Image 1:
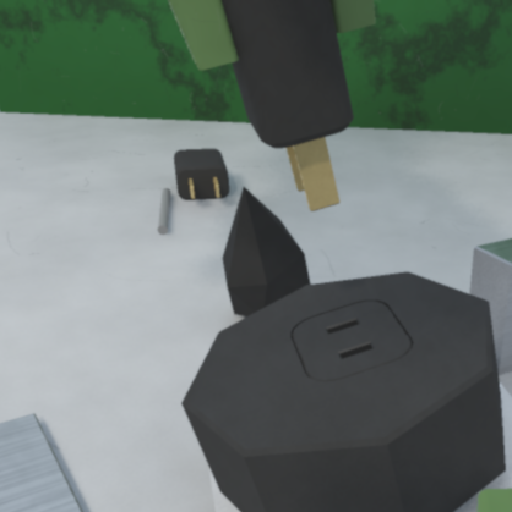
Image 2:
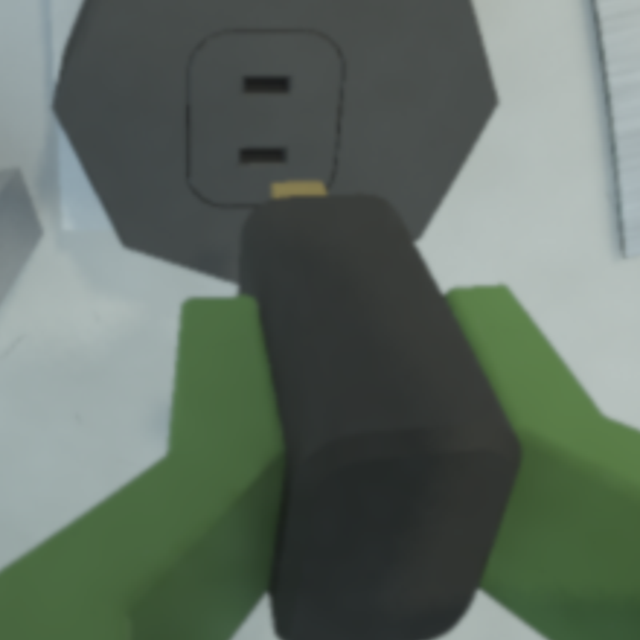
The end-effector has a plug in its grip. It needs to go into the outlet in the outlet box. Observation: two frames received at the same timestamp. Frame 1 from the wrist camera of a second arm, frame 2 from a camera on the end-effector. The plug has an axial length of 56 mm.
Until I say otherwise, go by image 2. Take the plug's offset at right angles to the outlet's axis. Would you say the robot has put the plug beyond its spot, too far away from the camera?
No
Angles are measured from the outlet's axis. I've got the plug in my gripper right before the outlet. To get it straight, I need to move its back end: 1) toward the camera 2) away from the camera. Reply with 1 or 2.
2
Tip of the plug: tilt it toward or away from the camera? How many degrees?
Toward, 2°
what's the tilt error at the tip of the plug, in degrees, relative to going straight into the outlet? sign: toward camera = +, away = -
-2°
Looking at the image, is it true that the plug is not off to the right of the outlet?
Yes
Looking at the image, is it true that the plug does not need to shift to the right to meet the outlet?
No
